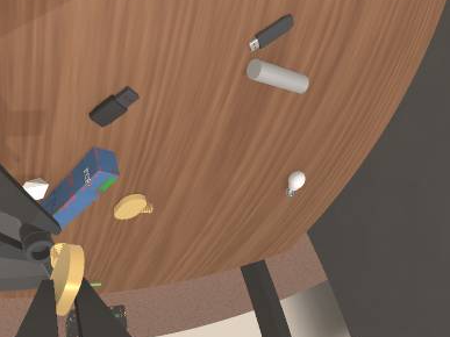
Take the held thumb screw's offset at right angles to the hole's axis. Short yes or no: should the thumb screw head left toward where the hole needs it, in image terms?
Yes

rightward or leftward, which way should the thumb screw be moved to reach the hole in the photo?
leftward

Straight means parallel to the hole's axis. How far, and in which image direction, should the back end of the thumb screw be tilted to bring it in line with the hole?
9.1° to the right

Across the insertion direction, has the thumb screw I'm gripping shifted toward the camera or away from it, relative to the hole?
It has shifted toward the camera.

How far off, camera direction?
19 mm too close to the camera.

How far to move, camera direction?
19 mm away from the camera.
